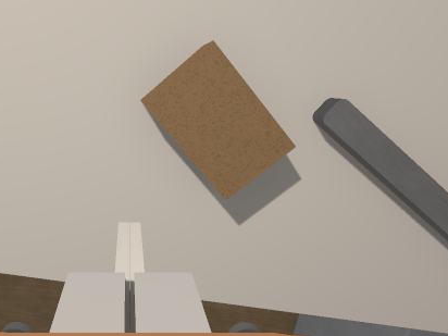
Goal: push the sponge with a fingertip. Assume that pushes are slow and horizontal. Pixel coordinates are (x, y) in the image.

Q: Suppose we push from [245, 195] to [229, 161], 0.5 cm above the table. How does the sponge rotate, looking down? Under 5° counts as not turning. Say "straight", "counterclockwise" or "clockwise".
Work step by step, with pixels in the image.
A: In the image, it goes mostly up.
The center of mass is at [214, 122].
The push's line passes through the center of mass.
Pushing up, through the center of mass, slides it with almost no turn.
Answer: straight
